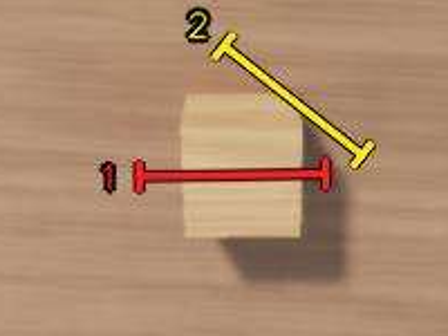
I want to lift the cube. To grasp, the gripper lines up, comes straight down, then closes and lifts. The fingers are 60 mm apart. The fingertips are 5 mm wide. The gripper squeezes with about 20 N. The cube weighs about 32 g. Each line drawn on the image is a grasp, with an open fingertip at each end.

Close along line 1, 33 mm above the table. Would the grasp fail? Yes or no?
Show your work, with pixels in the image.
Open fingertips: (139, 176) and (325, 173)
Way in: clear.
The fingers overlap it by 4 mm from their tips.
Width at the pads: 36 mm
Once gripped, the pads press on it head-on.
Weight: about 32 g
Center of mass: (241, 163), 1 mm horizontally from the middle of where it's gripped
The pads can hold that.
Answer: No
